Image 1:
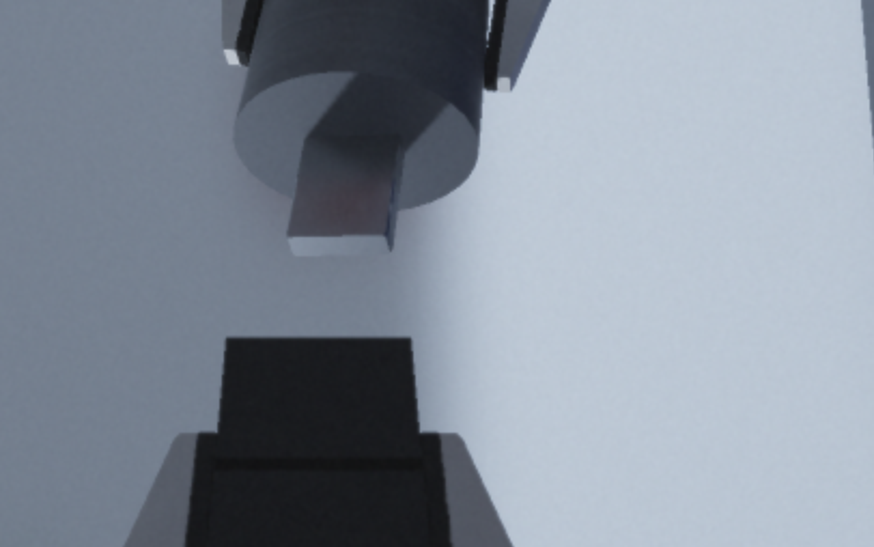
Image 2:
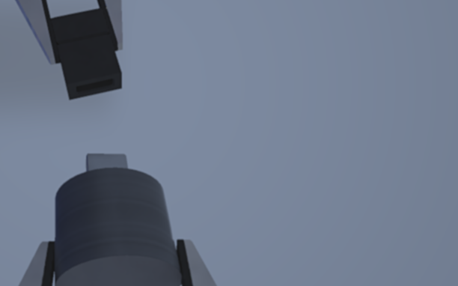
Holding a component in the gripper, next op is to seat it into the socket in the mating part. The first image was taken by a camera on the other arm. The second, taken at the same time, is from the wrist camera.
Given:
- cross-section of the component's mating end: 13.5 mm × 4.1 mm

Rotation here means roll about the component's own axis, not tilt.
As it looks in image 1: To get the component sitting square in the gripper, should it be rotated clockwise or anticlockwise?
clockwise
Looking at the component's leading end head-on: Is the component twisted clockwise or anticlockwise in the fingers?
anticlockwise
